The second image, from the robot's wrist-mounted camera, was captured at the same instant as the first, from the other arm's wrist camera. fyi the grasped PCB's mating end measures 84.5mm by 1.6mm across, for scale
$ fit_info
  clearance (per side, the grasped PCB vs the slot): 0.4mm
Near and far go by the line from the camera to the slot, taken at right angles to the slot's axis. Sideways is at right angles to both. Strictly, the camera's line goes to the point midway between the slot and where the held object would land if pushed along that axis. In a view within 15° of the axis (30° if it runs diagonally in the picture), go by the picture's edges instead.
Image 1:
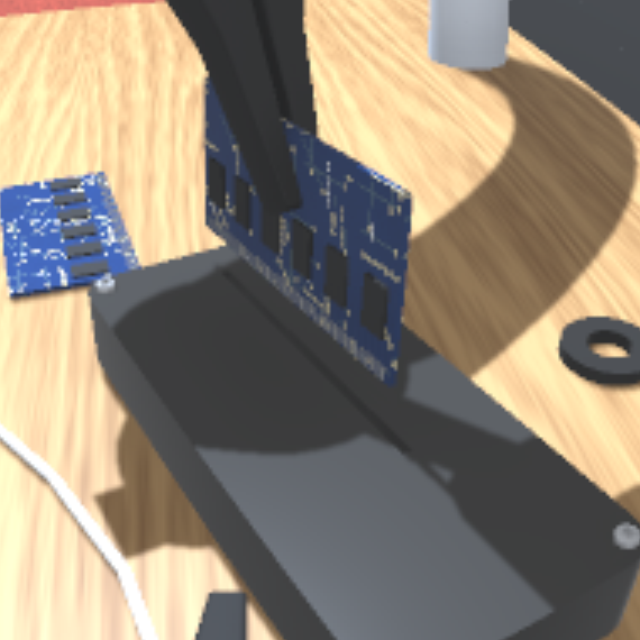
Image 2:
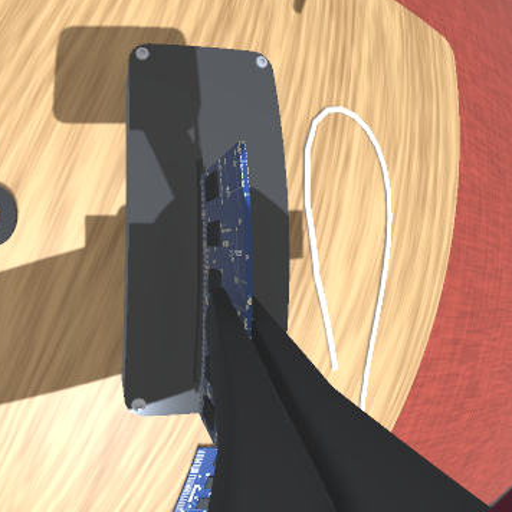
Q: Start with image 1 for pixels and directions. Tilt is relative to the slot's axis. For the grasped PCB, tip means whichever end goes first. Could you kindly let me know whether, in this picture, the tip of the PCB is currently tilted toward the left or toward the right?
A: The tip is tilted toward the left.
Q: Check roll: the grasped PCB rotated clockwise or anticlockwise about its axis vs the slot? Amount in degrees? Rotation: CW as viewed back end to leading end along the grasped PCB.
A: anticlockwise, 1°
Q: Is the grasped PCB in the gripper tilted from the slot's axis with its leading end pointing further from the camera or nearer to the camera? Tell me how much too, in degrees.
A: nearer, 1°
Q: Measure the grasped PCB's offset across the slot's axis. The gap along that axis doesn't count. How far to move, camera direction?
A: 8.3 mm toward the camera.
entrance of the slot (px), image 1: [303, 349]
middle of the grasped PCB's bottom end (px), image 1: [287, 294]
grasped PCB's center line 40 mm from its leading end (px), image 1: [291, 134]
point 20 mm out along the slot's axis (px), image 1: [303, 274]
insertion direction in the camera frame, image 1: [0.05, 0.87, 0.49]
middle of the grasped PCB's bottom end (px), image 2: [205, 300]
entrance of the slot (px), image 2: [200, 271]
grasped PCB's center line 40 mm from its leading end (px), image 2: [245, 324]
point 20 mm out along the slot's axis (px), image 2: [217, 275]
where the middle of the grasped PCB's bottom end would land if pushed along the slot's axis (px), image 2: [198, 296]
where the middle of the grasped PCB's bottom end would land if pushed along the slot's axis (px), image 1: [288, 330]
